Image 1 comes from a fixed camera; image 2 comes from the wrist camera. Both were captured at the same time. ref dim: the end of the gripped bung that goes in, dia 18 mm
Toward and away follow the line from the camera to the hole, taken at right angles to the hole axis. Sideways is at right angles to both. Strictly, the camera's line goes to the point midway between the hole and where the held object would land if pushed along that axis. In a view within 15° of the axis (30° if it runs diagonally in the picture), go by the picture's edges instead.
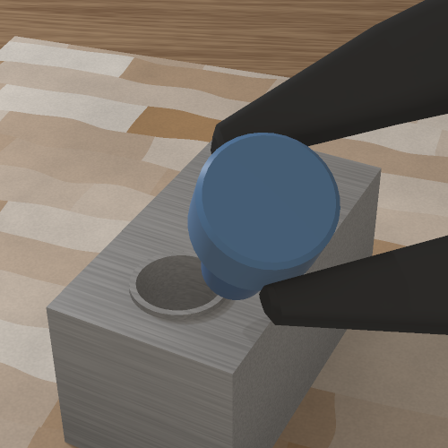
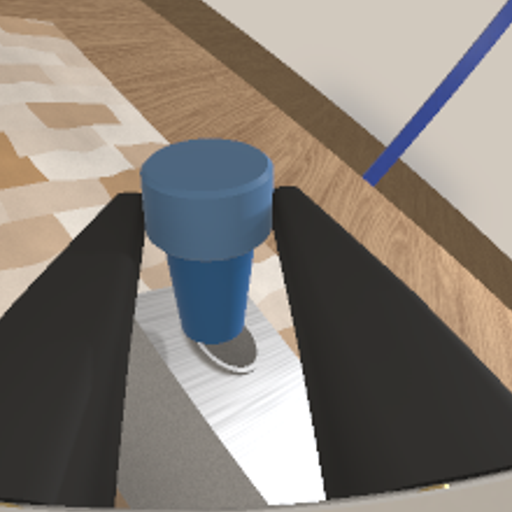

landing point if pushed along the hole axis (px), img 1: (234, 302)
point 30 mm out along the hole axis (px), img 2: (300, 258)
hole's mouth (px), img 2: (226, 336)
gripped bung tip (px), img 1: (235, 267)
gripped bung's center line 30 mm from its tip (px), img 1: (259, 217)
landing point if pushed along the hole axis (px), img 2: (190, 346)
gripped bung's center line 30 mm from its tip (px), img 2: (208, 207)
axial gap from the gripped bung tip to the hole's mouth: 9.6 mm
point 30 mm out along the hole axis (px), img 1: (175, 165)
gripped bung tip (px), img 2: (212, 322)
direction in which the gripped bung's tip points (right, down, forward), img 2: [0.03, 0.88, 0.48]
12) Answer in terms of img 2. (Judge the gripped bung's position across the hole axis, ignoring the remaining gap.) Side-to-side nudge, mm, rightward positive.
4.7 mm
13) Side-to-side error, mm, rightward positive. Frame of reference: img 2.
-4.7 mm
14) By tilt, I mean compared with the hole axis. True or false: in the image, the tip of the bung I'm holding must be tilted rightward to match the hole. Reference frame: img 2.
False
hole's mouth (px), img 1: (179, 282)
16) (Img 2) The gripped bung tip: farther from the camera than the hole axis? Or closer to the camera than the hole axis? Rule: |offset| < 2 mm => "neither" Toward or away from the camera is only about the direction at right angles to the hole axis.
closer
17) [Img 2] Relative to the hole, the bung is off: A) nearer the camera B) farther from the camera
A
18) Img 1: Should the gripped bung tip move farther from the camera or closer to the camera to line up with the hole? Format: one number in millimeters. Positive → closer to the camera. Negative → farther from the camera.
-7.2
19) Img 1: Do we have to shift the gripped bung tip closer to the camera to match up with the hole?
no
